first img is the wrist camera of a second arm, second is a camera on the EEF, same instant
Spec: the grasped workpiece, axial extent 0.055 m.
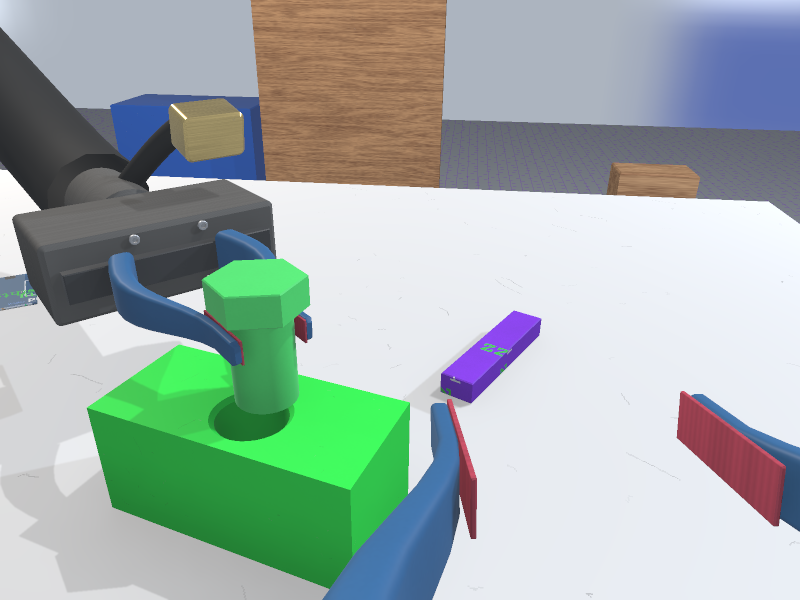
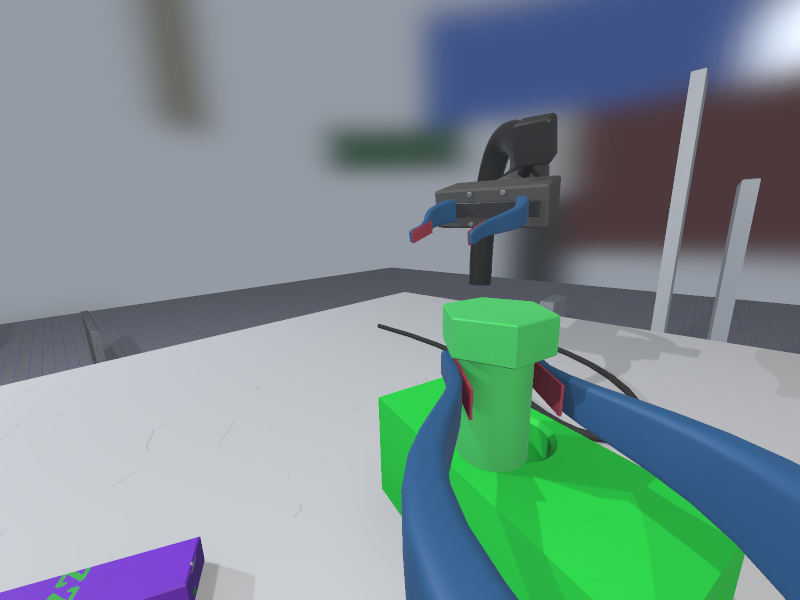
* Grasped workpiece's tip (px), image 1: (267, 395)
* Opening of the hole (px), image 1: (251, 414)
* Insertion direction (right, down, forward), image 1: [-0.01, 0.89, 0.45]
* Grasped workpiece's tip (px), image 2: (490, 446)
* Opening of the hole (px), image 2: (511, 433)
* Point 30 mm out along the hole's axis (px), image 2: (515, 365)
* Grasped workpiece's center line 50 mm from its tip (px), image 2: (496, 322)
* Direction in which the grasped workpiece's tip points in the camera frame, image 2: [0.02, 0.98, 0.22]
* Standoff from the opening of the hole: 0.2 mm
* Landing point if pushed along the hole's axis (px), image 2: (490, 447)
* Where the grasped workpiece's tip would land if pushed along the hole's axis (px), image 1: (267, 395)
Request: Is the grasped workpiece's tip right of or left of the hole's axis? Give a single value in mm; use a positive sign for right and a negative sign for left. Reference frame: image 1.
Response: 7.0
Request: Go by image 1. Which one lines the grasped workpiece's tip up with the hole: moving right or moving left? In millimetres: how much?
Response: Left, 7.0 mm
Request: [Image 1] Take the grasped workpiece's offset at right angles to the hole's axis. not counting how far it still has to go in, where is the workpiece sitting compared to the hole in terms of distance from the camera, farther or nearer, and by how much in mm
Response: farther, 11.6 mm
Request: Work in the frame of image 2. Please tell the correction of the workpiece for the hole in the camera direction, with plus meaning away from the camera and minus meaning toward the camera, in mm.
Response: +11.2 mm
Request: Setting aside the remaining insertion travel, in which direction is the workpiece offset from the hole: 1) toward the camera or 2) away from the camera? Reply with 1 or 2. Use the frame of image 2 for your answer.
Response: 1
